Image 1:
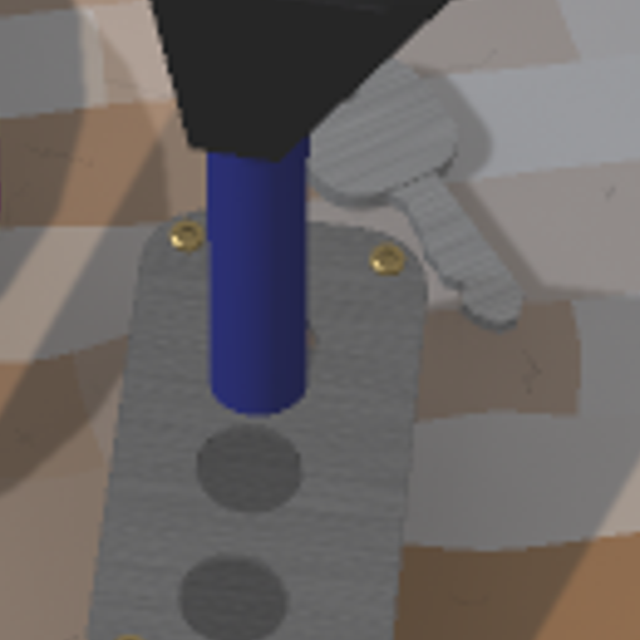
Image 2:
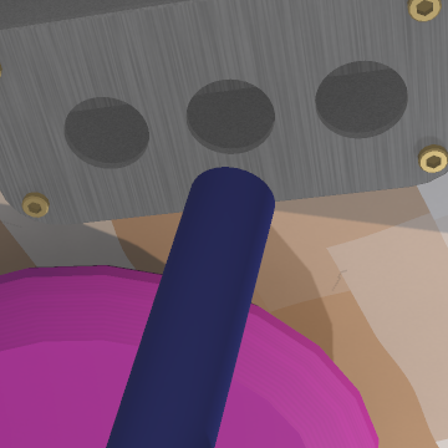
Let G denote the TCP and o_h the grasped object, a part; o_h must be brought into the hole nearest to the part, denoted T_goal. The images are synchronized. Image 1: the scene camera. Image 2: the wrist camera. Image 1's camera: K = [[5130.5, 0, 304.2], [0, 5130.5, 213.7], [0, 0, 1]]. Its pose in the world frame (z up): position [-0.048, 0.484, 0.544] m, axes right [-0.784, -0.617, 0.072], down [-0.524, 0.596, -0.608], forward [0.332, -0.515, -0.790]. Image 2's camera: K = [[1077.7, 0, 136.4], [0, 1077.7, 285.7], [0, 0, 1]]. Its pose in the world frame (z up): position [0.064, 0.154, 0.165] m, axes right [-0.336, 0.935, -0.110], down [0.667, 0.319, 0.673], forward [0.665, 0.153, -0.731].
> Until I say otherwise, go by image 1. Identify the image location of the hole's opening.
(249, 468)
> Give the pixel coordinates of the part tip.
(258, 386)
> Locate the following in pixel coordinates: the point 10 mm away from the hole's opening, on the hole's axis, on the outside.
(254, 421)
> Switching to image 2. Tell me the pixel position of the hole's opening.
(230, 117)
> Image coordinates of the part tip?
(233, 195)
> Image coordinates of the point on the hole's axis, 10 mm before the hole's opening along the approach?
(227, 157)
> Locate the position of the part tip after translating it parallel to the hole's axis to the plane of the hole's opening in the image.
(239, 116)
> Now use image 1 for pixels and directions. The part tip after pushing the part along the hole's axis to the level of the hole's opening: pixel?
(248, 477)
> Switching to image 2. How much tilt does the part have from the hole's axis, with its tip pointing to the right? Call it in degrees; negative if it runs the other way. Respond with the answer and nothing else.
+8
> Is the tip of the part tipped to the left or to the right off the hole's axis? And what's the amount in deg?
Right, 8 deg
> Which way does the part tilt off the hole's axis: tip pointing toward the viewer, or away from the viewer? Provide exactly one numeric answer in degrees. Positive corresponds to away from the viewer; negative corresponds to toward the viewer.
-7
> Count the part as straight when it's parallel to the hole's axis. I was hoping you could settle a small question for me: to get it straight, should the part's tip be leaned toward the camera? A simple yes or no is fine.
No
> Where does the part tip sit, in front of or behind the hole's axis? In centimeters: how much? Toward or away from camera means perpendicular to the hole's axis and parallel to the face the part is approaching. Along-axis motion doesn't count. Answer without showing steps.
0.0 cm
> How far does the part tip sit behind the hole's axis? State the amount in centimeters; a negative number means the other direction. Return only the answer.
0.0
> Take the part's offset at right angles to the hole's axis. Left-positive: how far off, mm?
-1 mm
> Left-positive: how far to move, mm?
1 mm
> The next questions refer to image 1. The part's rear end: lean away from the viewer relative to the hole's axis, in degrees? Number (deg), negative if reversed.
+10
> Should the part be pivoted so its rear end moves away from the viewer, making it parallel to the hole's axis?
No
